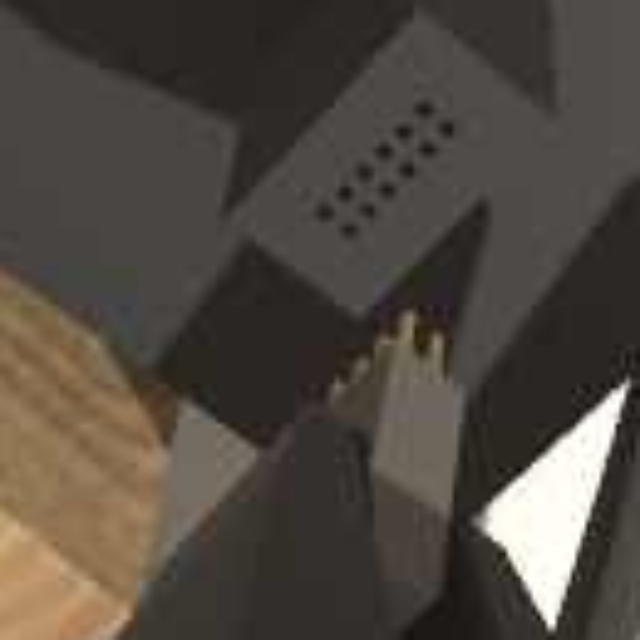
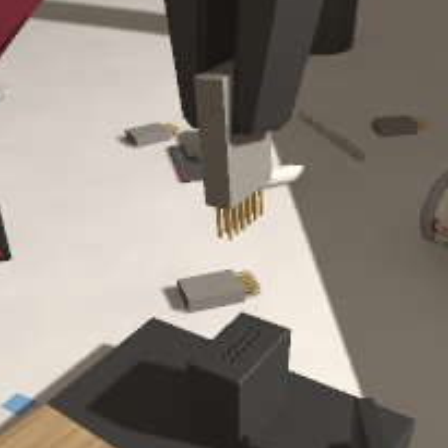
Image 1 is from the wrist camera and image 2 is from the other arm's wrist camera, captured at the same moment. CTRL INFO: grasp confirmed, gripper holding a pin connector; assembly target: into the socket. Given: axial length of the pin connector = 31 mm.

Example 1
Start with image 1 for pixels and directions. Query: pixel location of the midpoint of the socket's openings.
(385, 172)
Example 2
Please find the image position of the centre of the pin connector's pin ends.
(364, 385)
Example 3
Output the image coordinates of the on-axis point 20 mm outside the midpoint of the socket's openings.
(373, 294)
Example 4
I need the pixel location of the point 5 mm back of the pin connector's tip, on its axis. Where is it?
(356, 422)
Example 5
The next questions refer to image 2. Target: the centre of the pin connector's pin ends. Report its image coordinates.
(241, 225)
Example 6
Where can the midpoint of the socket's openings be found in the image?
(240, 344)
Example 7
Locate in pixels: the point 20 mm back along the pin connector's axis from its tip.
(236, 128)
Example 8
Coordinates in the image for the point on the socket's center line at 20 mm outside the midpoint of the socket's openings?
(241, 276)
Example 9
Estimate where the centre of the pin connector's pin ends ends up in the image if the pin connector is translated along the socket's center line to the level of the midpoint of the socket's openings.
(240, 344)
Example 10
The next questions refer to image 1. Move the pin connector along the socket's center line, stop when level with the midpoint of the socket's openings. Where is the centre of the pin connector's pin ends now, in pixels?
(384, 173)
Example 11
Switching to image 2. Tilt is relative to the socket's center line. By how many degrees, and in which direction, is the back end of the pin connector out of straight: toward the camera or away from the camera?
2°, away from the camera
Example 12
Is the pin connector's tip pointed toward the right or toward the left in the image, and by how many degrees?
Toward the right, 3°
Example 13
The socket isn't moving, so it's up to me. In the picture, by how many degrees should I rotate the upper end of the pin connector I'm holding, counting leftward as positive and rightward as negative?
-3°
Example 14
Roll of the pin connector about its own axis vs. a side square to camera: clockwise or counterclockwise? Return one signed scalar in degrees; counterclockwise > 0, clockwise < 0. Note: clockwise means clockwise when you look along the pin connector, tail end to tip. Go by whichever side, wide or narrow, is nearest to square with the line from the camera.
-33
